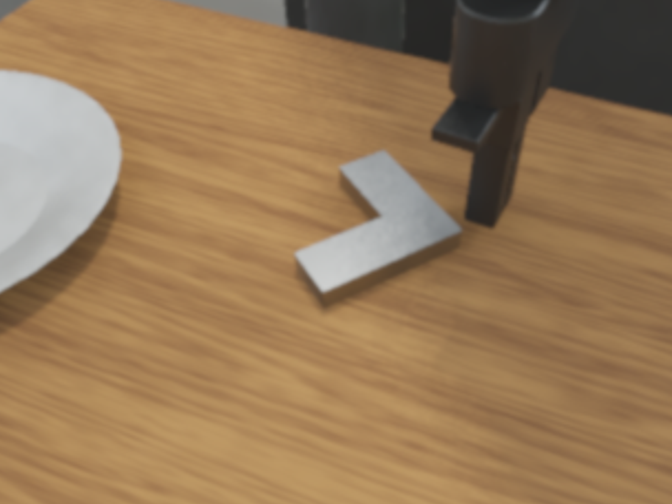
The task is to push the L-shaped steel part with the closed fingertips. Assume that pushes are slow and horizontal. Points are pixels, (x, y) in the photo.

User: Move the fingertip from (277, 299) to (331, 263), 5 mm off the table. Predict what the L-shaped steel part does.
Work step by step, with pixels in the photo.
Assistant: In the photo, it goes mostly right.
The center of mass is at (380, 227).
The push's line passes through the center of mass.
Pushing right, through the center of mass, slides it with almost no turn.
Answer: It slides along with almost no turn.
